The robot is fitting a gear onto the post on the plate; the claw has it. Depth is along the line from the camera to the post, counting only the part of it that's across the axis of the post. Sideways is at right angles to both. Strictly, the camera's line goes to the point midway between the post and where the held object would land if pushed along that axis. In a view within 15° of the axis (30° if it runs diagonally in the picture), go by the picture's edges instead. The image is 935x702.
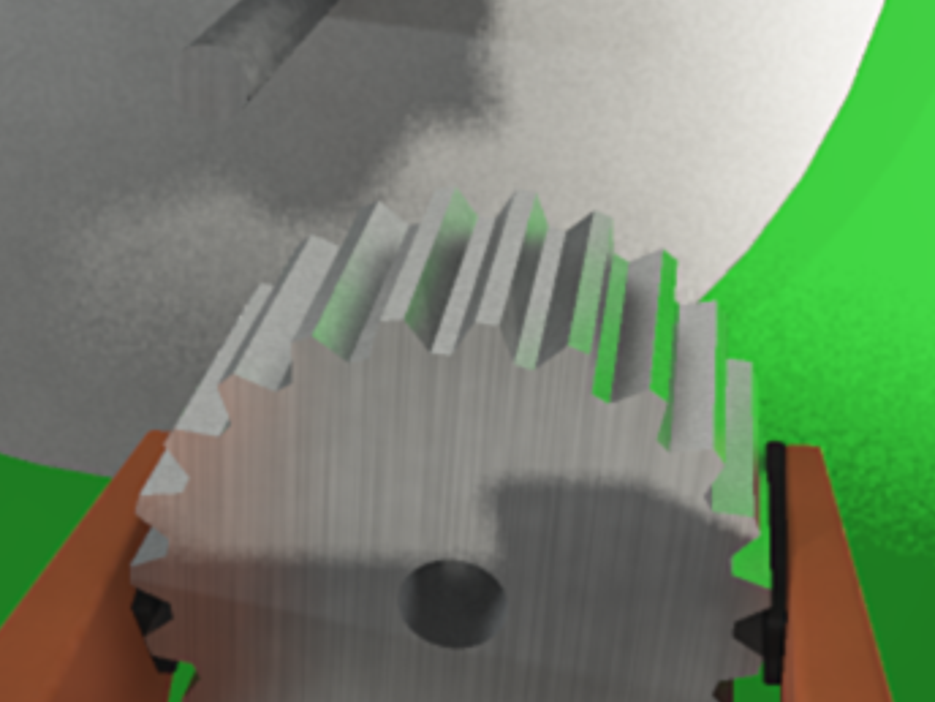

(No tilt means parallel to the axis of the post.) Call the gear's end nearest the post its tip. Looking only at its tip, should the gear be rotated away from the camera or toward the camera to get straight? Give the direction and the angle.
Away from the camera, 2.0°
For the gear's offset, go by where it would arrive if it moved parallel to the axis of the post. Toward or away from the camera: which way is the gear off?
Away from the camera
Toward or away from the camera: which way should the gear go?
Toward the camera
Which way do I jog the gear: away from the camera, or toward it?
toward
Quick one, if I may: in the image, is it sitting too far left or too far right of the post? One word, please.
right
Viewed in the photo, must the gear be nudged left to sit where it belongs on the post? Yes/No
Yes
